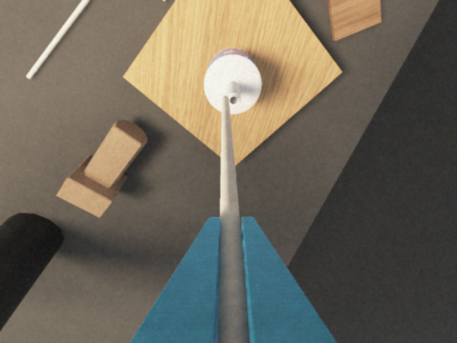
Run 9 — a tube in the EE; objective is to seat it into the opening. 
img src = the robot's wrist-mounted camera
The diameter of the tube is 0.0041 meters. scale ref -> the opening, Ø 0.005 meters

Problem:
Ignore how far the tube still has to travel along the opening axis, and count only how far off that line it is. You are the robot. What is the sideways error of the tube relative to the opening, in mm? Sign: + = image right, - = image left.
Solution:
-4.8 mm
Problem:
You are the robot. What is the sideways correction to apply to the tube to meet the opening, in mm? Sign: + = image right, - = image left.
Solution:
+4.8 mm
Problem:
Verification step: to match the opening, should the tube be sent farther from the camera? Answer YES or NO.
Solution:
YES
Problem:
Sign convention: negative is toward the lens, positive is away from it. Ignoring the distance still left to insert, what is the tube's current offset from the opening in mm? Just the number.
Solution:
-3.4
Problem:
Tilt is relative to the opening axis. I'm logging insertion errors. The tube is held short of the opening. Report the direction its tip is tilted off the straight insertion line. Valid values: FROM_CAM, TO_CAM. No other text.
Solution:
FROM_CAM
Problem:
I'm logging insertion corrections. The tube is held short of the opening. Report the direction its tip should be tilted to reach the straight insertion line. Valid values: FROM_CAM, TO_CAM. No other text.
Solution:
TO_CAM
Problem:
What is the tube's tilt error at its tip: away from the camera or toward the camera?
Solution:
The tip is off by 3.0° away from the camera.
